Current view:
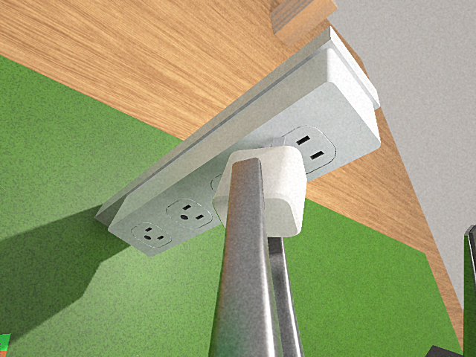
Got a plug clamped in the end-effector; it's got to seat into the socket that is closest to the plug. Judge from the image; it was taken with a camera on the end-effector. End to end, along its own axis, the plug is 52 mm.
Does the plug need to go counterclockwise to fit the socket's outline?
Yes

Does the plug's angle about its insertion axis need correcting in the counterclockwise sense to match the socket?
Yes.

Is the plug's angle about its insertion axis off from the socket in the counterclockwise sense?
No.

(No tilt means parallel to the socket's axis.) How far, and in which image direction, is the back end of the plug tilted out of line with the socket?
3° to the left

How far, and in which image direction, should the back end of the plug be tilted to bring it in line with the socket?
3° to the right

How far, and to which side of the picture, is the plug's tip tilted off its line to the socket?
3° to the right

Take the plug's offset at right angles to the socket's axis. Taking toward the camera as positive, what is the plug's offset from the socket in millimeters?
1.2 mm

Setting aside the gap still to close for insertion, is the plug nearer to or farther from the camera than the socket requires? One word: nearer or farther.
nearer

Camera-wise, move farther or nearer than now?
Farther

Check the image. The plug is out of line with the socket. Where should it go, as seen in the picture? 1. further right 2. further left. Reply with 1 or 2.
1
